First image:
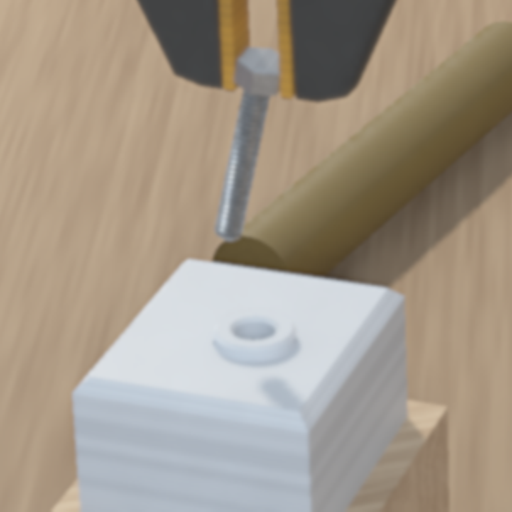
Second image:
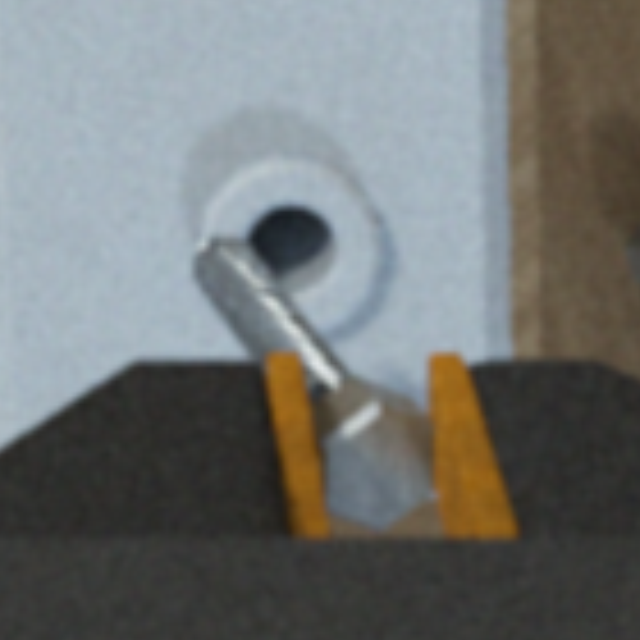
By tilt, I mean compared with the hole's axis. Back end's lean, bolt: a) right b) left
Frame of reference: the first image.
a
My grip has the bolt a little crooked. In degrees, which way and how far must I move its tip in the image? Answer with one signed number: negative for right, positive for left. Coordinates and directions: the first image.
-12°
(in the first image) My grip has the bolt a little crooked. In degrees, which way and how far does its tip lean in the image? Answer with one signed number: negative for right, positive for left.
12°
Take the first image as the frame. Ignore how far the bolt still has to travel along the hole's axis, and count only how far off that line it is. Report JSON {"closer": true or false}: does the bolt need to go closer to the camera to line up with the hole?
{"closer": true}
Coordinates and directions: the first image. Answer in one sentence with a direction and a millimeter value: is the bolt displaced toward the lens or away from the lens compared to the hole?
It is displaced 3.8 mm away from the lens.
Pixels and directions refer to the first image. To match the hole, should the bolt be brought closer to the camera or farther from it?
Closer
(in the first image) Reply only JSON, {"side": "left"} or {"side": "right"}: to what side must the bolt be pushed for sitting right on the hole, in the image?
{"side": "right"}
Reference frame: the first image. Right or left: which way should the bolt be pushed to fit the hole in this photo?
It should be pushed to the right.
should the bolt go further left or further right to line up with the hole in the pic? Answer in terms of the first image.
further right
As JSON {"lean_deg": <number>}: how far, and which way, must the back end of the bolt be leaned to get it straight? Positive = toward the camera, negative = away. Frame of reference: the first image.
{"lean_deg": -8}
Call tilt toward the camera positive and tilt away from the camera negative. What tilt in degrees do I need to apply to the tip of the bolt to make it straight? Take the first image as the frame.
+8°
